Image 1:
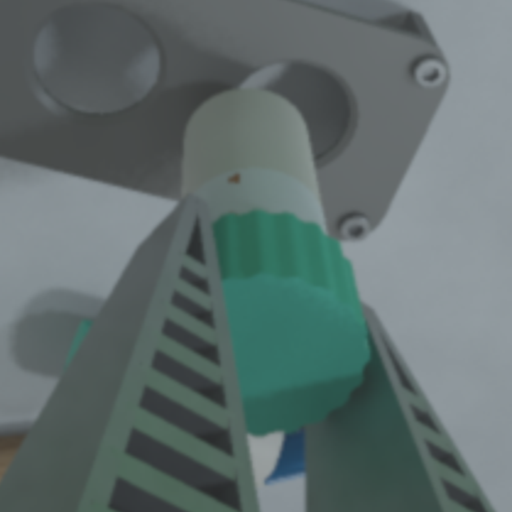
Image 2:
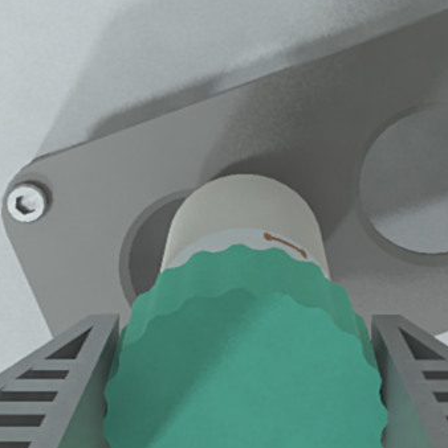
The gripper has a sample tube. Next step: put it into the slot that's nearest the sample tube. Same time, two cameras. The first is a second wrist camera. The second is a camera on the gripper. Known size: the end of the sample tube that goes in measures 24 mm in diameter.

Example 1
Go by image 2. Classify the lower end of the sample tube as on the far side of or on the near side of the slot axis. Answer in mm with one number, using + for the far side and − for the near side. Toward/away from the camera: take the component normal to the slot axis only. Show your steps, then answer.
Image 2: tip at (244, 246), slot at (202, 268)
Image 1: tip at (245, 139), slot at (290, 118)
Let g be the gap along the axis, d the offset away from image 2's camera, and s the offset to the right in image 2
s ≈ 6.4 mm
In image 2 it looks -4.1 mm out along the axis: 0.37 g + 0.93 d - 0.05 s = -4.1
In image 1 it looks 2.5 mm out along the axis: 0.54 g - 0.52 d - 0.66 s = 2.5
Solving: g = 6.2 mm, d = -6.5 mm
Final answer: -6.5
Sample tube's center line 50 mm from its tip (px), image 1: (259, 340)
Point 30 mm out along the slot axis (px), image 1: (305, 215)
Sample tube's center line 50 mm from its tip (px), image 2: (244, 406)
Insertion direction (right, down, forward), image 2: [0.01, -0.20, 0.98]
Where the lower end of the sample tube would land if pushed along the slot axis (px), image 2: (244, 232)
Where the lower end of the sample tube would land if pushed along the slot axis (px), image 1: (244, 121)
